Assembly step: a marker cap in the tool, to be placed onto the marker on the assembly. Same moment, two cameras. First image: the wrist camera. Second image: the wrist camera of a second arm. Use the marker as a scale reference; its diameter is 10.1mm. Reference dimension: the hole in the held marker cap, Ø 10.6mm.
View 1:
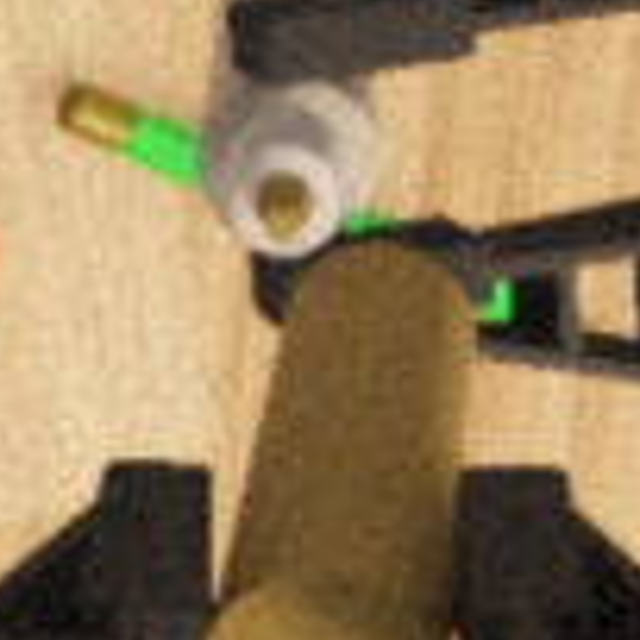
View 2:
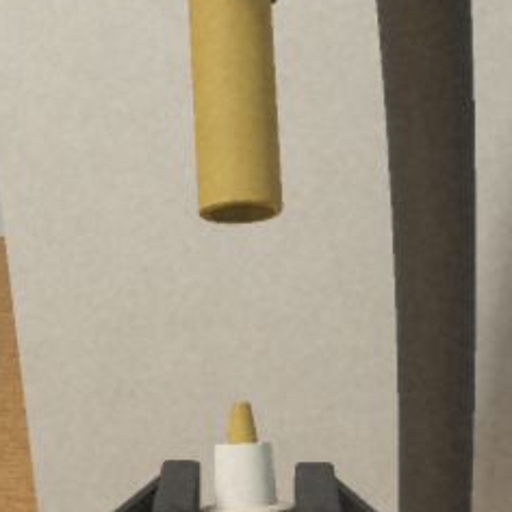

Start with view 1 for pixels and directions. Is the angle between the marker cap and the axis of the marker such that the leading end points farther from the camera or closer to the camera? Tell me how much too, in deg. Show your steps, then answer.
If it were straight, the marker cap would be seen about 21° from end-on
It's seen about 21° from end-on
Its rear end leans 21 - 21 = 0°
Answer: 0°
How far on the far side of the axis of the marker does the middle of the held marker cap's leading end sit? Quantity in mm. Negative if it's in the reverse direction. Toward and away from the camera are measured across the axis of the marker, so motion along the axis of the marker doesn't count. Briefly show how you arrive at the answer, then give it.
View 1: leading end at (378, 331), marker at (282, 227)
View 2: leading end at (240, 213), marker at (240, 402)
Let g be the gap along the axis, d the offset away from view 1's camera, and s the offset to the right in view 1
s ≈ 7.1 mm
In view 1 it looks 6.7 mm out along the axis: 0.32 g + 0.95 d - 0.05 s = 6.7
In view 2 it looks 29.1 mm out along the axis: 1.0 g + 0.02 s = 29.1
Solving: g = 29.0 mm, d = -2.3 mm
Answer: -2.3
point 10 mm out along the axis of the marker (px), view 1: (280, 270)
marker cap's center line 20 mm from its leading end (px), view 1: (360, 445)
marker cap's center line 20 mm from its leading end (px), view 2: (234, 88)
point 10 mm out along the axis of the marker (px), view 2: (237, 340)
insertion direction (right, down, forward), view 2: [0.05, 1.00, -0.03]
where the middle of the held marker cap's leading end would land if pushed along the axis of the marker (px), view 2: (251, 401)
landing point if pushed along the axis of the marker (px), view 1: (375, 199)
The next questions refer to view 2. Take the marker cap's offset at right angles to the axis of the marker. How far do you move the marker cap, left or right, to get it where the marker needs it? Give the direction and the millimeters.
1.7 mm left
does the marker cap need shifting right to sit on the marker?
no
